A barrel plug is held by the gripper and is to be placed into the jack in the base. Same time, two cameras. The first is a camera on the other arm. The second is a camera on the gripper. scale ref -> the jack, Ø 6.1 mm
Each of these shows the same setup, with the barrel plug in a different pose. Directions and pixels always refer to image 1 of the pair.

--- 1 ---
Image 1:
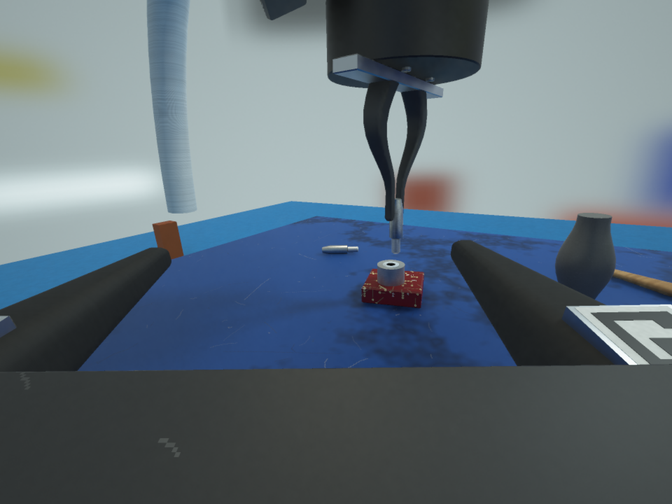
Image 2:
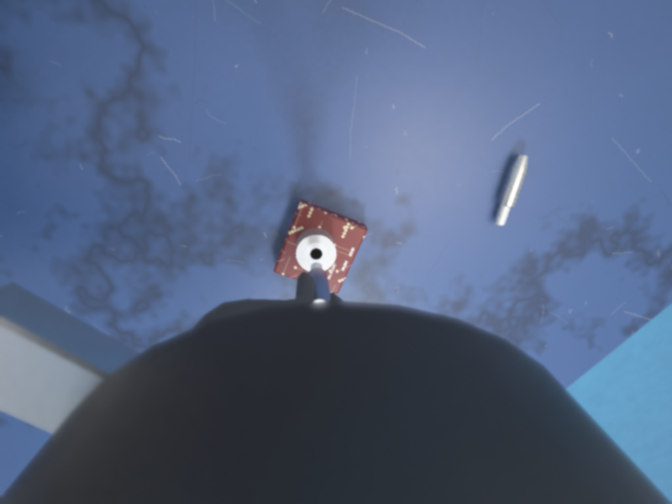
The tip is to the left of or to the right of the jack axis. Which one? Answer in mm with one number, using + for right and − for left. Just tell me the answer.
3.1
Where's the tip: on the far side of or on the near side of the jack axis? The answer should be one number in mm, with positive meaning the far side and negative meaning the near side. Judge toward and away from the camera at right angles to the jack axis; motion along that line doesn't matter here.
0.6
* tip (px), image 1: [395, 252]

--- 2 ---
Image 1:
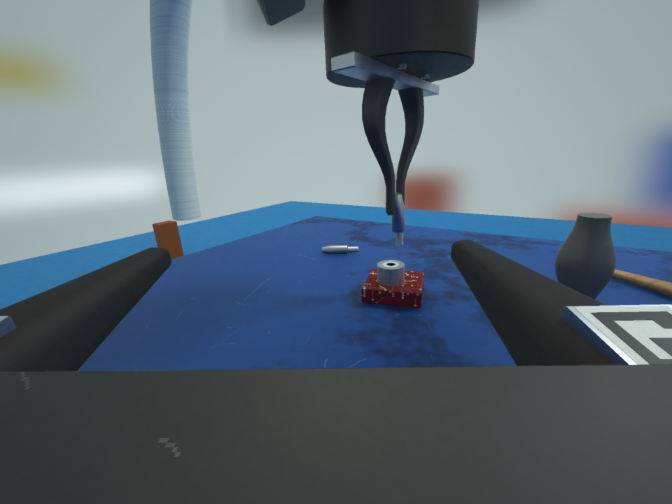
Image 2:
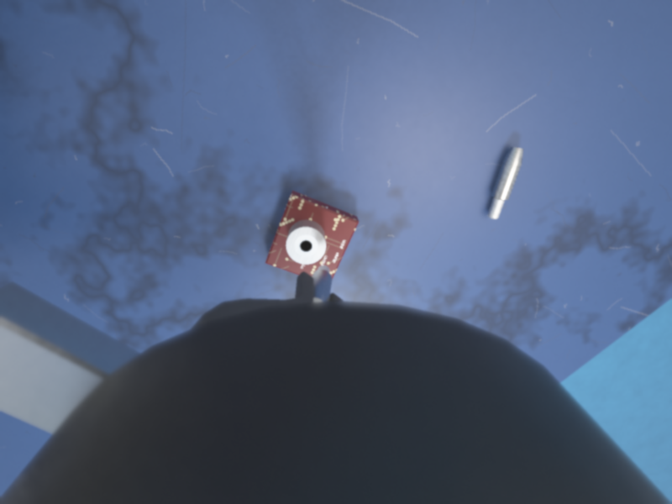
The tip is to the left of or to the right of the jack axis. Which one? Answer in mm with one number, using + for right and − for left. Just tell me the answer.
5.3
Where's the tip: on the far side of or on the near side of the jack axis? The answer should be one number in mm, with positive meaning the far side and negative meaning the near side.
9.7
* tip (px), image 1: [399, 245]

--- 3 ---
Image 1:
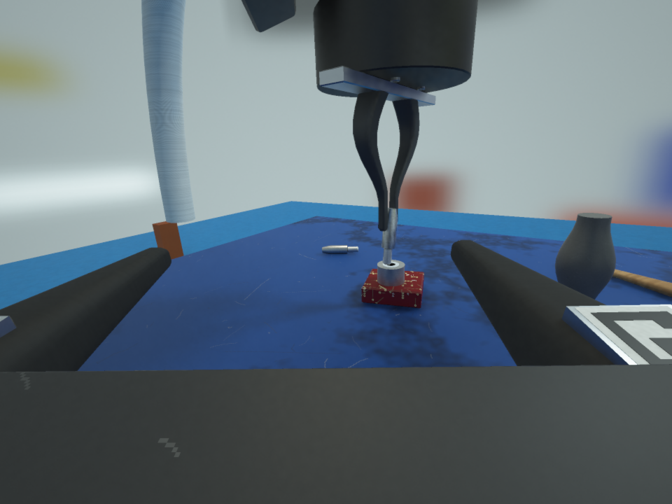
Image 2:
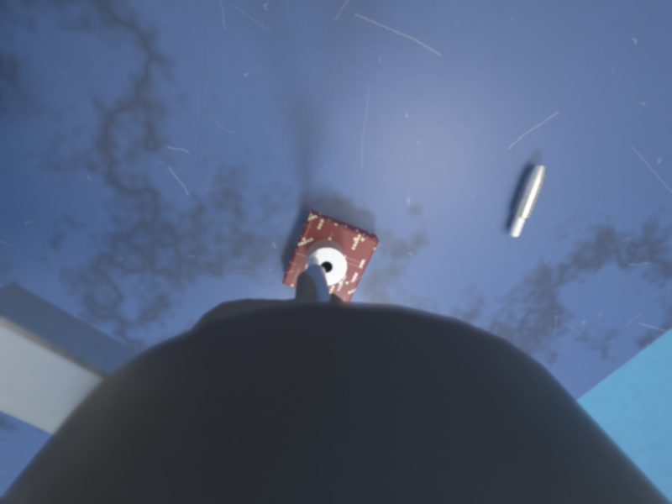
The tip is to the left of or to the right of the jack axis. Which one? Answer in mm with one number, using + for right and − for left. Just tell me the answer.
-2.7
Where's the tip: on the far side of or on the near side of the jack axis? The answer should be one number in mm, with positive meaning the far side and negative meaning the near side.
-7.1
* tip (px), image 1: [386, 263]

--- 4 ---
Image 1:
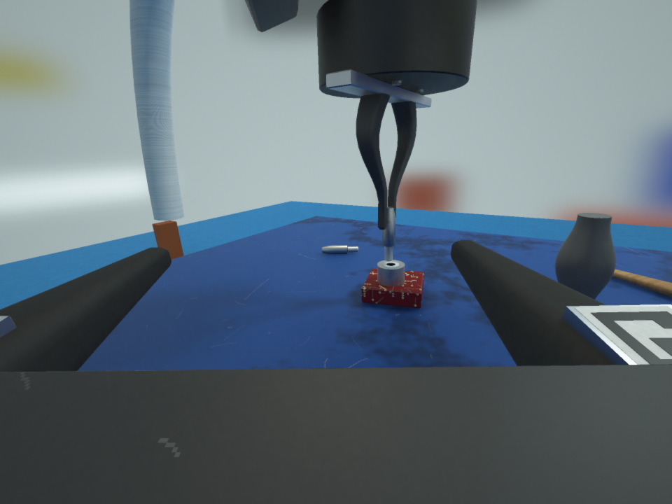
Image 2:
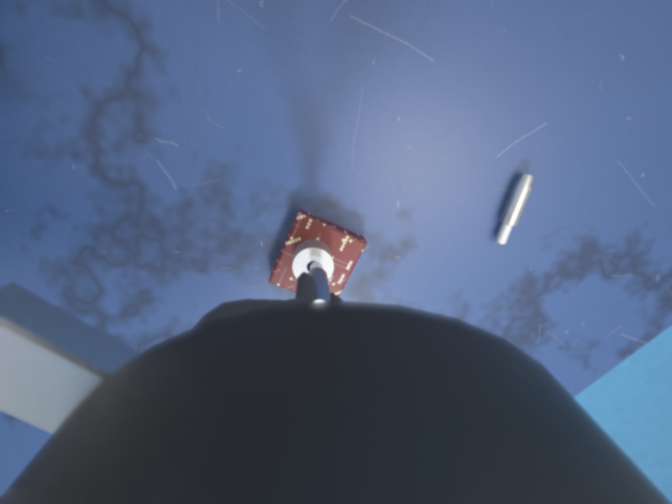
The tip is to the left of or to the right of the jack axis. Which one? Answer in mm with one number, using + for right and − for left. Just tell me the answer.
-1.5
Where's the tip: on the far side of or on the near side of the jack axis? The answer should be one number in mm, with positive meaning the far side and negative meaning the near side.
1.1
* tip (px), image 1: [388, 260]
